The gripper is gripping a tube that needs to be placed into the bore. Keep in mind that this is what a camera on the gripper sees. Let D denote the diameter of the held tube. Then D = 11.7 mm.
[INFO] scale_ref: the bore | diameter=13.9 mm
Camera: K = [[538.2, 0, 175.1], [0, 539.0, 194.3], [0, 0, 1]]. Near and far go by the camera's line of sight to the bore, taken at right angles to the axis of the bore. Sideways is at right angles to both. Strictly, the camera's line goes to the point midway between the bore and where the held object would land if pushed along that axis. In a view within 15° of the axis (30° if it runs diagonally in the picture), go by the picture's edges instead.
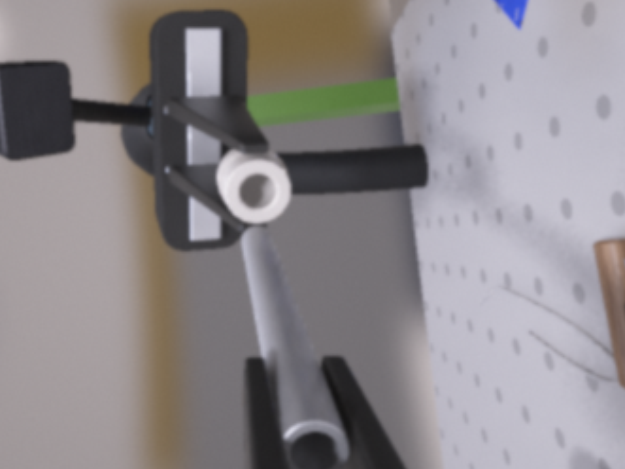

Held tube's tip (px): [257, 240]
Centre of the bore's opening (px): [258, 192]
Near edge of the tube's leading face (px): [251, 226]
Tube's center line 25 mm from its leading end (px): [263, 263]
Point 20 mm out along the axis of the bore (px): [266, 209]
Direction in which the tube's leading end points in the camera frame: [0.06, -0.22, 0.97]
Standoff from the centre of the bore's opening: 3.6 mm
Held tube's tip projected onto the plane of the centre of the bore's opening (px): [255, 237]
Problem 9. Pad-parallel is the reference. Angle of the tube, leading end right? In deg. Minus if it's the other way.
3
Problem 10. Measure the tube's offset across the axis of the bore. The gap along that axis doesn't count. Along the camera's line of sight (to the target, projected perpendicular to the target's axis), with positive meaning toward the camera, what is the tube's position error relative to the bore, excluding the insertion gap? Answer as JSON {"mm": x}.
{"mm": -16.3}
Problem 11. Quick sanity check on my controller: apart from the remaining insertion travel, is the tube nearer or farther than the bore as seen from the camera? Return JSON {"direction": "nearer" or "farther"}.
{"direction": "farther"}
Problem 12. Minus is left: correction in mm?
7.4 mm
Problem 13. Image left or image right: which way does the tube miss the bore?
Image left
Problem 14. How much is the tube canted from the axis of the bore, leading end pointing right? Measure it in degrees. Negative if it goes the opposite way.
1
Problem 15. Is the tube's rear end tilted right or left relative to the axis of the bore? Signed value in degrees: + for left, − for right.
1
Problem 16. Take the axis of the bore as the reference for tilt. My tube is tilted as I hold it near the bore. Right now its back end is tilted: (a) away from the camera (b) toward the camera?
b
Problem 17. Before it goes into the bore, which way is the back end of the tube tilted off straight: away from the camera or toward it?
The back end is tilted 5° toward the camera.
